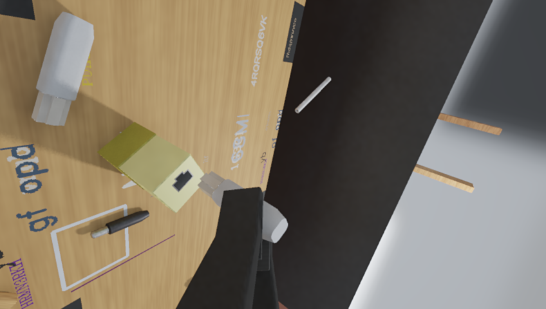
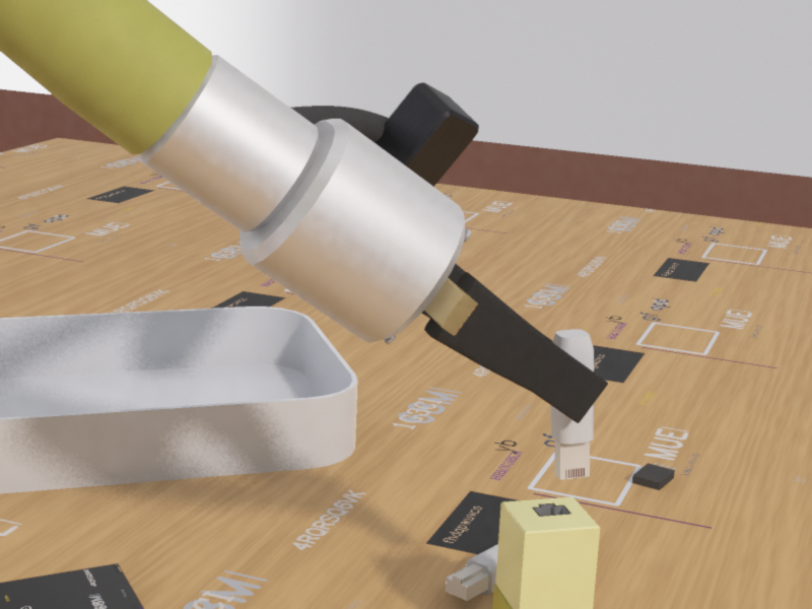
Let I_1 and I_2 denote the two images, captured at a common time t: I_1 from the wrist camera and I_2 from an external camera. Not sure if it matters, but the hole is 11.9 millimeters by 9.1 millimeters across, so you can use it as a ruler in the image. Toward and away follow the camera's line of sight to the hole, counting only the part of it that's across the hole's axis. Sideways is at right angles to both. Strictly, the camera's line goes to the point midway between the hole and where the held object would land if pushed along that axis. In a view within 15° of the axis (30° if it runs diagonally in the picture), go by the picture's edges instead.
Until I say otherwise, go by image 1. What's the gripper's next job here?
Tilt the held part's rear end 2.2° toward the top of the picture and 4.4° to the far side, pivoting on its leading end. Shift the held part 7.1 mm toward the bottom of the picture and 1.2 mm to the near side. Then slide it straight in.
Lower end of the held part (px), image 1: (206, 180)
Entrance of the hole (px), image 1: (183, 180)
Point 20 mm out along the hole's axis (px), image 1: (205, 195)
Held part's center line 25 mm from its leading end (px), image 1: (235, 200)
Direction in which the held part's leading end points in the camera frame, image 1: [-0.76, -0.36, 0.54]
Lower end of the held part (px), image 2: (571, 475)
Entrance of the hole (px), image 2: (551, 510)
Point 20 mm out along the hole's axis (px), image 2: (555, 462)
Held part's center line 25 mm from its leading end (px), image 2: (572, 412)
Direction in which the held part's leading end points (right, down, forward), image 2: [0.03, 0.97, 0.24]
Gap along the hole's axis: 13.8 mm
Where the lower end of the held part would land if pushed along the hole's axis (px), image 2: (569, 509)
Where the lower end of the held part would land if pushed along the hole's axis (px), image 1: (191, 171)
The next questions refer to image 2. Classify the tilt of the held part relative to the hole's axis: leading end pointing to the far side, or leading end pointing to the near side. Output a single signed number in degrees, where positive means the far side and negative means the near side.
-2.4
